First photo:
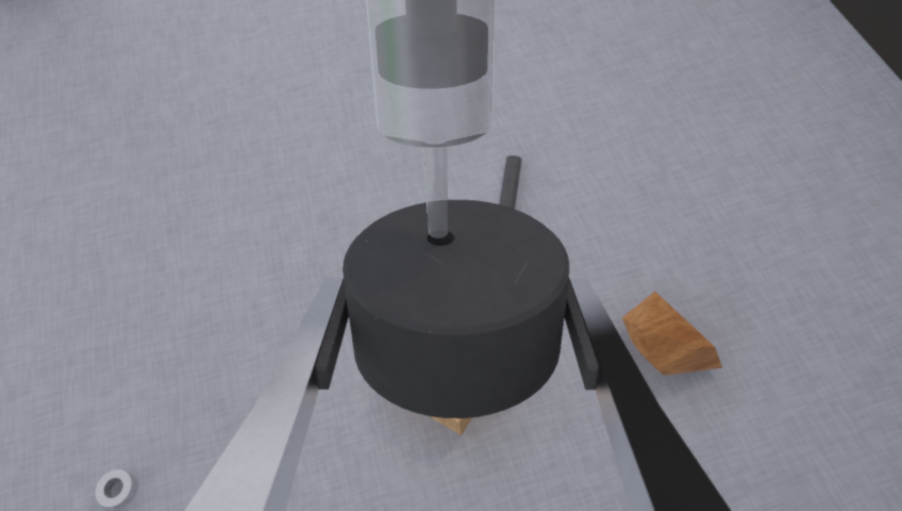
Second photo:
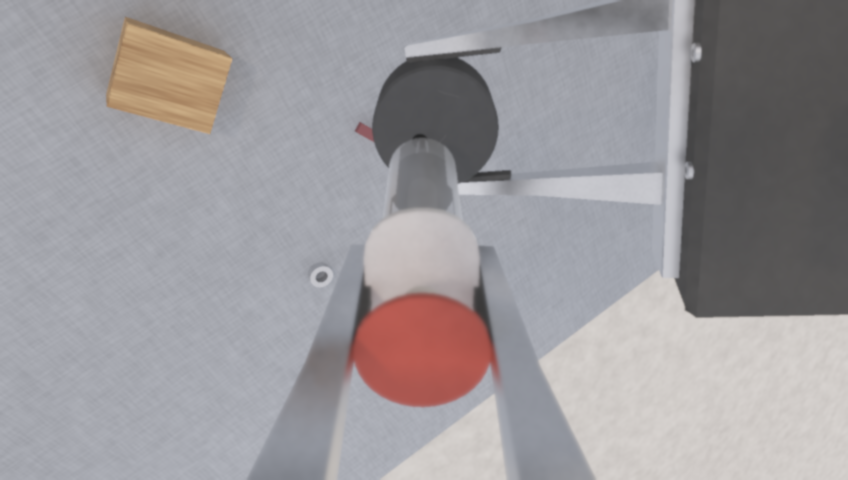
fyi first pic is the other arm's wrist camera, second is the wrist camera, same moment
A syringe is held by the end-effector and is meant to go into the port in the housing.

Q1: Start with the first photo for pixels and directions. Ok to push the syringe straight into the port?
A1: Not yet. Shift the syringe 0.7 mm away from the viewer. Then slide it straight in.
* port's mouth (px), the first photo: [440, 237]
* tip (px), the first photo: [438, 232]
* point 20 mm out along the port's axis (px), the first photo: [437, 136]
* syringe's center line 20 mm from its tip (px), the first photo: [435, 129]
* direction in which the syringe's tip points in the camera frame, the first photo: [0.01, 0.81, 0.58]
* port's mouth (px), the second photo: [420, 141]
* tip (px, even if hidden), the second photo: [422, 144]
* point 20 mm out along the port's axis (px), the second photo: [418, 164]
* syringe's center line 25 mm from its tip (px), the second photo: [422, 174]
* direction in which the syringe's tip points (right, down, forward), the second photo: [-0.01, -0.46, 0.89]
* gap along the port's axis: 1.7 mm
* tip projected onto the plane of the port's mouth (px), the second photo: [422, 142]
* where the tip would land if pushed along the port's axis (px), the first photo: [438, 240]

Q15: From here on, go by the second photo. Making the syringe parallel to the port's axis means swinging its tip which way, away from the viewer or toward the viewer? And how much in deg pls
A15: 0°

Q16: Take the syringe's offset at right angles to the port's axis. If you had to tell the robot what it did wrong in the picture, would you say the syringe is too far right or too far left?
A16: I'd say it's too far right.
